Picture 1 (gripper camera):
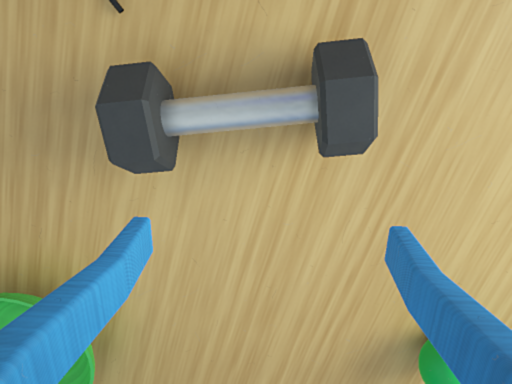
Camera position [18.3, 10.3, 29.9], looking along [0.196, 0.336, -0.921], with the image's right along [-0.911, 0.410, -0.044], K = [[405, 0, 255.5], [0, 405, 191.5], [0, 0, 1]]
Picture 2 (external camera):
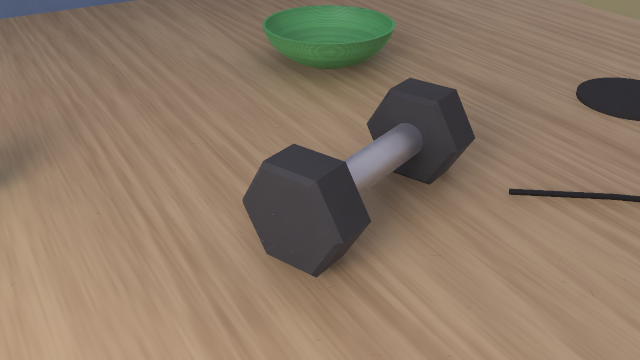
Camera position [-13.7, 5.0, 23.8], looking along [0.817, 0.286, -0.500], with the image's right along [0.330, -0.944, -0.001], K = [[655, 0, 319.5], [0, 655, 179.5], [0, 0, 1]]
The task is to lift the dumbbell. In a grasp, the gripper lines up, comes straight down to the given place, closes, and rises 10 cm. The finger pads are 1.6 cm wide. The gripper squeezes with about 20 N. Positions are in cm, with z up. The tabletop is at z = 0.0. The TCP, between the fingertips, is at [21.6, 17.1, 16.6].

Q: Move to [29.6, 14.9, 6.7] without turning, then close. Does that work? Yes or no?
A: No

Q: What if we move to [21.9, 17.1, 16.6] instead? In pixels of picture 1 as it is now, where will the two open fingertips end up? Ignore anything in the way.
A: [143, 238] and [377, 247]

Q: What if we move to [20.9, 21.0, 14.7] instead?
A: [219, 280] and [417, 289]

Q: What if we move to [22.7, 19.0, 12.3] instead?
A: [176, 232] and [354, 238]

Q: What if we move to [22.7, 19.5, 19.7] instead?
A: [133, 352] and [401, 365]
